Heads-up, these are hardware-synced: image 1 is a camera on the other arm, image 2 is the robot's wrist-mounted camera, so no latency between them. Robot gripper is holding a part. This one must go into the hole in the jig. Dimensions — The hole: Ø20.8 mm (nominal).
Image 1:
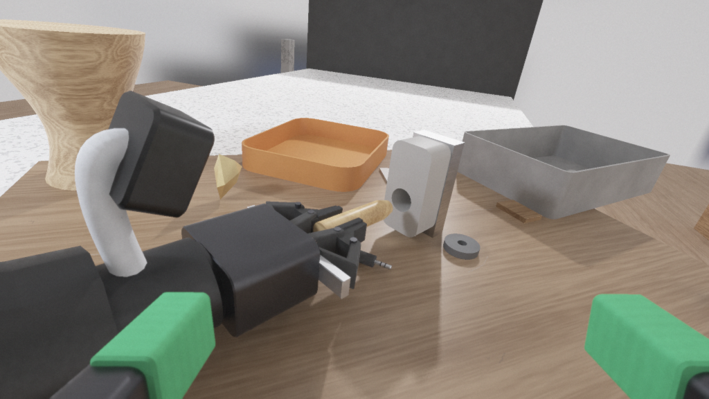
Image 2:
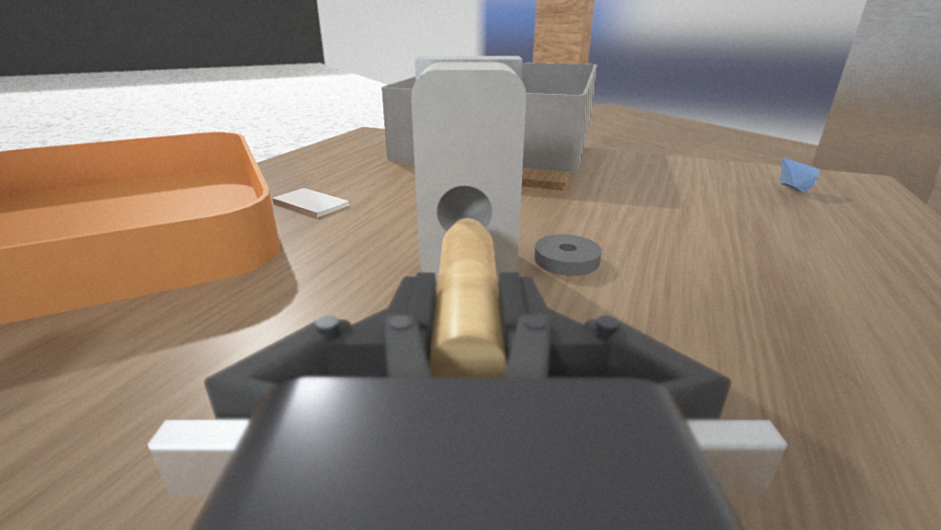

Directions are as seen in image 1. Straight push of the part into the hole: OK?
Yes. It's lined up and straight, so slide it straight in.
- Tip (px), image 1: x=387, y=207
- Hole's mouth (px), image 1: x=401, y=200
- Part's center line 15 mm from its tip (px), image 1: x=374, y=212
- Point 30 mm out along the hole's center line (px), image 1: x=377, y=209
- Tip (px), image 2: x=467, y=233
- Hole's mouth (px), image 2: x=464, y=212
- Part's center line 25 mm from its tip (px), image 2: x=467, y=268
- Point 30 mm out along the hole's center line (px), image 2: x=463, y=246
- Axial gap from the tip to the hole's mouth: 19.2 mm
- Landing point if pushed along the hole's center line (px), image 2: x=467, y=212
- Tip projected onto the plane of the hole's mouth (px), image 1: x=402, y=201
